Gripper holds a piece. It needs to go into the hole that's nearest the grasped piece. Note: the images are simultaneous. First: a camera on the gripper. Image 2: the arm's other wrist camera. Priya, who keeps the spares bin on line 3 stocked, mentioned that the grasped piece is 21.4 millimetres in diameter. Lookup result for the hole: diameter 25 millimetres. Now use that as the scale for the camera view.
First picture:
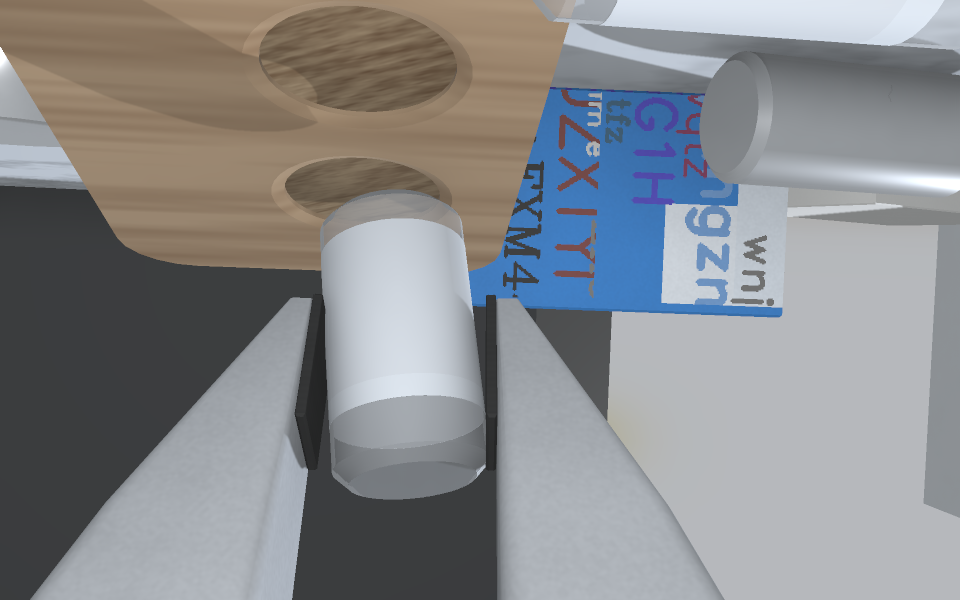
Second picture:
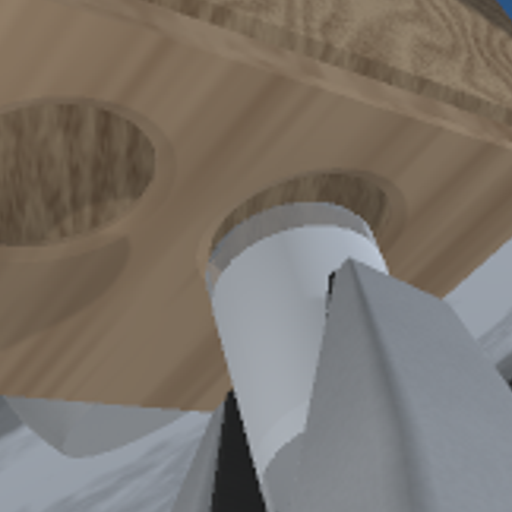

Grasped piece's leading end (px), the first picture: (390, 220)
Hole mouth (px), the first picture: (362, 198)
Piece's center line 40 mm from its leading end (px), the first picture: (412, 476)
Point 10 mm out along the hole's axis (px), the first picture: (359, 255)
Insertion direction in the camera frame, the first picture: [0.00, -0.94, 0.34]
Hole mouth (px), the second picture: (303, 239)
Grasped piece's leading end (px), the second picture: (288, 253)
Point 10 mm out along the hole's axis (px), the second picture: (324, 300)
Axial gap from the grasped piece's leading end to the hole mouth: 7.5 mm
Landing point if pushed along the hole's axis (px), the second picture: (272, 206)
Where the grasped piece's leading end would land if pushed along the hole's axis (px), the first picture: (392, 175)

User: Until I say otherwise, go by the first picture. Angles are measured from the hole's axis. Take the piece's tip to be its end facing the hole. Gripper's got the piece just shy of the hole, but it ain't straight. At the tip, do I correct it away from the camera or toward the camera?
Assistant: Toward

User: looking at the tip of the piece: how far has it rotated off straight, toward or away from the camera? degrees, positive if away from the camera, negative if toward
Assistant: +7°

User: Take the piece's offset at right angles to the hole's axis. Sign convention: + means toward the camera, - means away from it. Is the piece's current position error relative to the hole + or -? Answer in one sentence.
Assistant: The error is +.

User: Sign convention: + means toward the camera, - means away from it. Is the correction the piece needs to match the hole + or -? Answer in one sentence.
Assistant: The correction is -.

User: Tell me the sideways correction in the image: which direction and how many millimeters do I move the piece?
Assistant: Left, 4.5 mm

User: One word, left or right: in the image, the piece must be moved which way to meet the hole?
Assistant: left

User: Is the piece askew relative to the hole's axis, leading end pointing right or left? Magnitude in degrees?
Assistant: Left, 6°

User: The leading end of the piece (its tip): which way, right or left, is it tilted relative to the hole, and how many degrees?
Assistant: Left, 6°
